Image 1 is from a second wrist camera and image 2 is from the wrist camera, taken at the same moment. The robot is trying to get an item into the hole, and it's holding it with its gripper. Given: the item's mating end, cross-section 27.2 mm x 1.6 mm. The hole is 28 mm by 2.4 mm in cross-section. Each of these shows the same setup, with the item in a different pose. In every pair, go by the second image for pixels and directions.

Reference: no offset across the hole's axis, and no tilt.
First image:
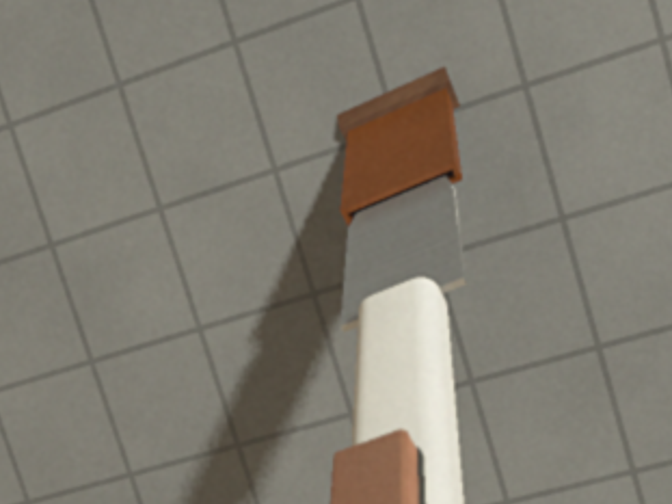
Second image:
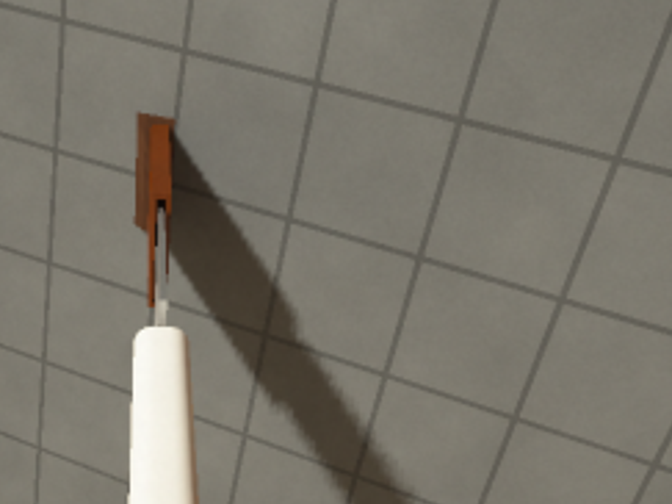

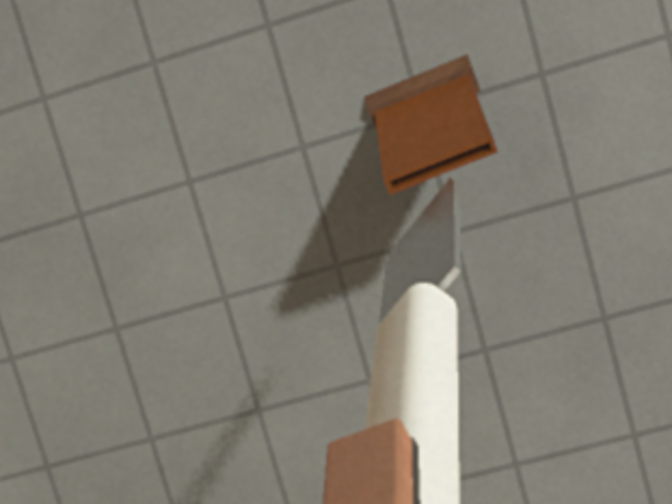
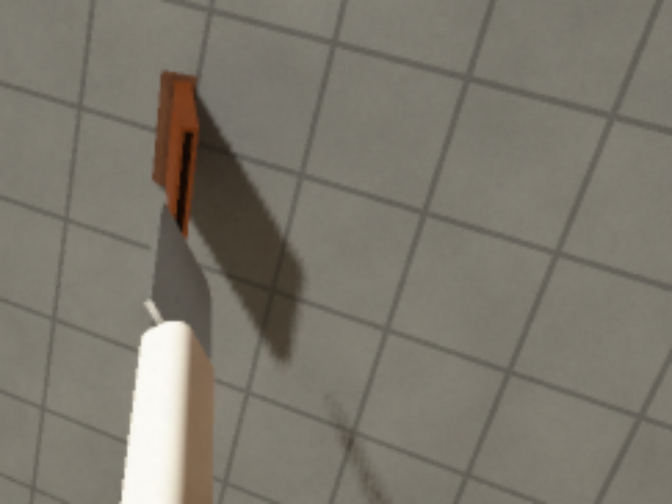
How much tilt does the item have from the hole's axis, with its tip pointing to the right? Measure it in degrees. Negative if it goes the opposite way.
+4

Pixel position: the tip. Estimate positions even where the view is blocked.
(185, 243)

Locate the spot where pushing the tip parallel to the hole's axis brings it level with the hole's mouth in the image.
(182, 212)
